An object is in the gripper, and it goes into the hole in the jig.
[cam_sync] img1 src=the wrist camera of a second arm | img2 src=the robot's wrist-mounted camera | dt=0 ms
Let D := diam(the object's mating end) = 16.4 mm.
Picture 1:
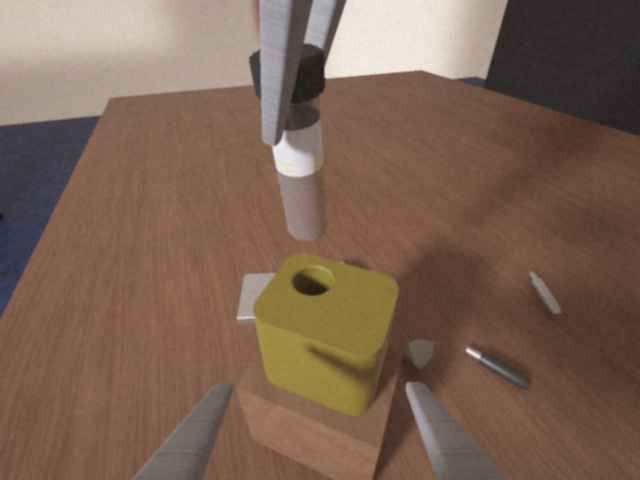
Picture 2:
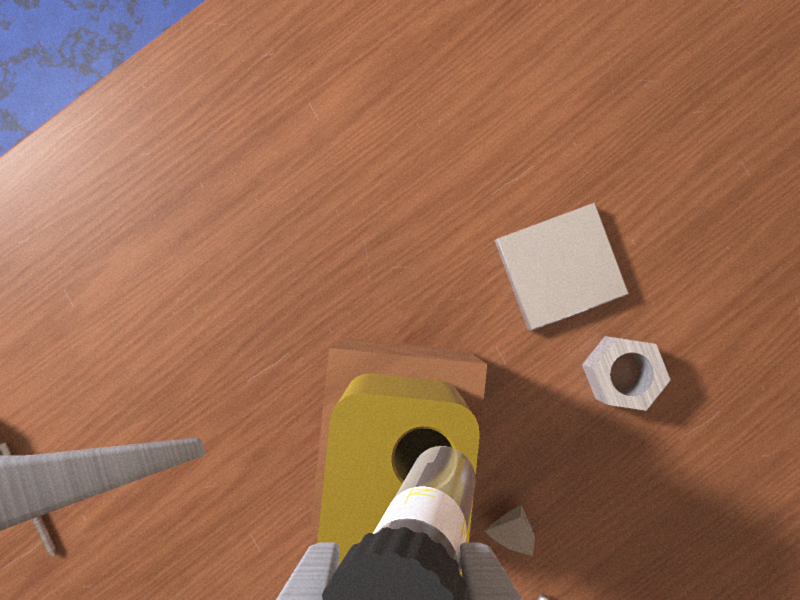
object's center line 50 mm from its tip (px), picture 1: (293, 116)
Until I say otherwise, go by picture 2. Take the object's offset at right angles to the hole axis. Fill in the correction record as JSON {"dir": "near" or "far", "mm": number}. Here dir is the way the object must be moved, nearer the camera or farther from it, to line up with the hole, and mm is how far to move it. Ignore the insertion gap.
{"dir": "far", "mm": 2.0}
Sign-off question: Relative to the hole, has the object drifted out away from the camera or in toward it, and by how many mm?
In toward the camera, 2.0 mm
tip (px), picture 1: (307, 227)
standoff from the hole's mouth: 26.4 mm
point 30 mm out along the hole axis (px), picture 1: (311, 227)
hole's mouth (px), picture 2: (424, 459)
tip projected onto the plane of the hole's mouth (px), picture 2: (437, 449)
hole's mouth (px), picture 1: (312, 279)
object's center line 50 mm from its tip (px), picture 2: (410, 567)
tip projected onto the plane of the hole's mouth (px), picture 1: (309, 273)
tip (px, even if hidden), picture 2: (443, 476)
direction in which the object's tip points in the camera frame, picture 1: [0.06, 0.66, 0.75]
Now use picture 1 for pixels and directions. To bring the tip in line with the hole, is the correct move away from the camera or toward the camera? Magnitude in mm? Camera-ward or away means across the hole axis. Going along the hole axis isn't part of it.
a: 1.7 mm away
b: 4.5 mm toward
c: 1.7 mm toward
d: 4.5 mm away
b
